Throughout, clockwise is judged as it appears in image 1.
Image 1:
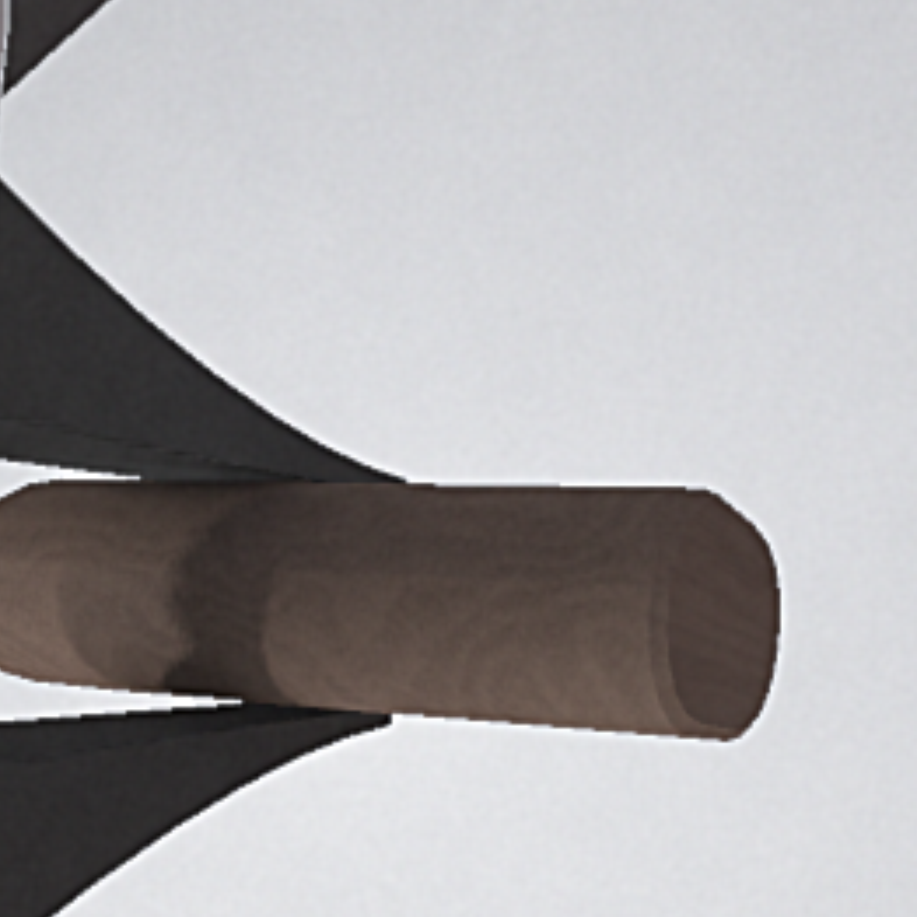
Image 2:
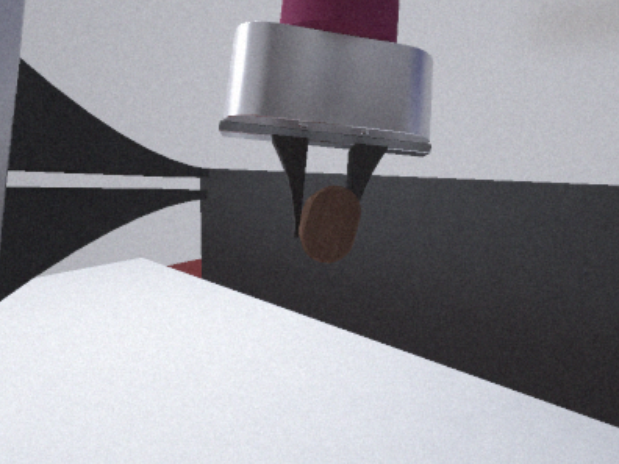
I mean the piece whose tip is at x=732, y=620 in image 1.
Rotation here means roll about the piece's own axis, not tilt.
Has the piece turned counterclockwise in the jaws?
No
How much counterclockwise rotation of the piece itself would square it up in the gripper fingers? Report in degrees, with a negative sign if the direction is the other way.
10
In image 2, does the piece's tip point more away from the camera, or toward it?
Toward
